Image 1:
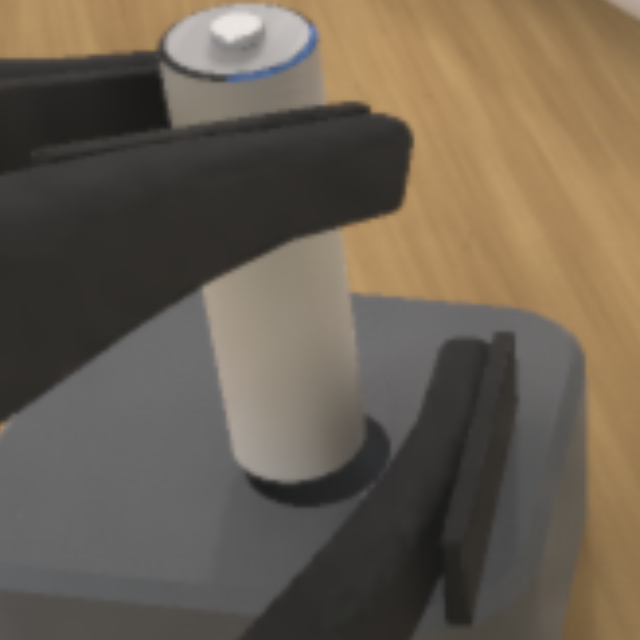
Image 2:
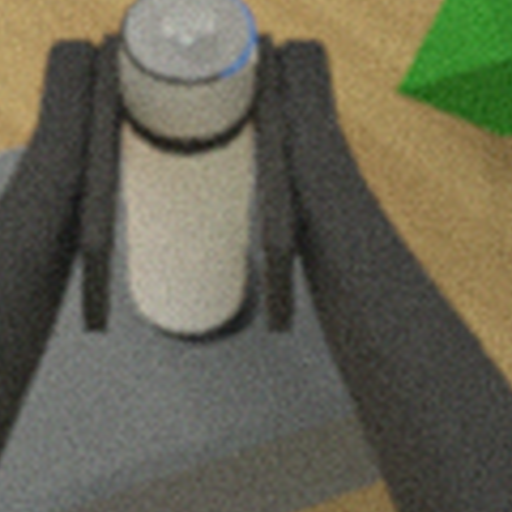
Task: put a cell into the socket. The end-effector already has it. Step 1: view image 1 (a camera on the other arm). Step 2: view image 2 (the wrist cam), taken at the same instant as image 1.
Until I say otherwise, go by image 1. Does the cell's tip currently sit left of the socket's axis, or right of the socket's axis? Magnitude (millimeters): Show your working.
Leading end at (300, 437), socket at (317, 455)
Gap along the axis ≈ 2.3 mm
Pushed straight in, it lands at (302, 452)
Its miss has a component of 14.9 px left
Scale that way ≈ 9.35 px/mm
Offset = 14.9 / 9.35 = 1.6 mm
Answer: Left, 1.6 mm
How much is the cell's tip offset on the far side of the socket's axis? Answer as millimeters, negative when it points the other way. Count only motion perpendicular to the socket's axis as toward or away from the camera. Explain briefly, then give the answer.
Image 1: leading end at (300, 437), socket at (317, 455)
Image 2: leading end at (187, 282), socket at (201, 288)
Let g be the gap along the axis, d the offset away from image 1's camera, and s the offset to the right in image 1
s ≈ -1.6 mm
In image 1 it looks 2.2 mm out along the axis: 0.73 g + 0.68 d = 2.2
In image 2 it looks -1.7 mm across the axis (right is positive): -0.68 d + 0.74 s = -1.7
Solving: g = 2.3 mm, d = 0.8 mm
Answer: 0.8
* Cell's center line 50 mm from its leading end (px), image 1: (238, 37)
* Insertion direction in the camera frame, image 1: [-0.03, 0.80, 0.60]
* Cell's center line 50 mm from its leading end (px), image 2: (187, 29)
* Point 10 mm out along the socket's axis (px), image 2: (201, 246)
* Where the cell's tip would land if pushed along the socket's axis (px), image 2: (187, 292)
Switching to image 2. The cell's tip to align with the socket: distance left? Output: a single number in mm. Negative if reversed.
-1.7
